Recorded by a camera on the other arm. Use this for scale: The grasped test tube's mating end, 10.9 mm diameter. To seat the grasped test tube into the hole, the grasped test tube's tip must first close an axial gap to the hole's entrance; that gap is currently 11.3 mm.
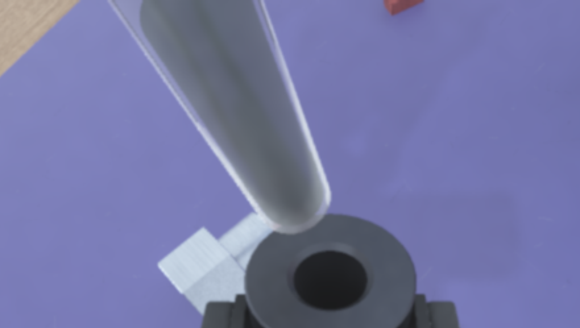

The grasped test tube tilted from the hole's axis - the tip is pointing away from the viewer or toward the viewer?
Away
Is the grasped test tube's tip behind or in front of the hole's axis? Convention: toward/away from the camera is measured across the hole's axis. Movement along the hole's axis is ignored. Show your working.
Tip at [294, 201], hole at [330, 275]
Gap along the axis ≈ 11.3 mm
Pushed straight in, it lands at [298, 251]
Its miss has a component of 25.0 px away from the viewer
Scale that way ≈ 4.86 px/mm
Offset = 25.0 / 4.86 = 5.1 mm
Answer: Behind
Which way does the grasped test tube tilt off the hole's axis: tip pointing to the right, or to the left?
Right
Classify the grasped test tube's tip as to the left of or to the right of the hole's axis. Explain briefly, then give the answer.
Tip at [294, 201], hole at [330, 275]
Gap along the axis ≈ 11.3 mm
Pushed straight in, it lands at [298, 251]
Its miss has a component of 30.9 px to the left
Scale that way ≈ 6.21 px/mm
Offset = 30.9 / 6.21 = 5.0 mm
Answer: Left
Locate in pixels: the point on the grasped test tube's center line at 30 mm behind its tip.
[221, 60]
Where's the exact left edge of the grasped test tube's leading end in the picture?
[262, 205]
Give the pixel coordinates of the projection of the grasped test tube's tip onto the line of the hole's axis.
[330, 226]
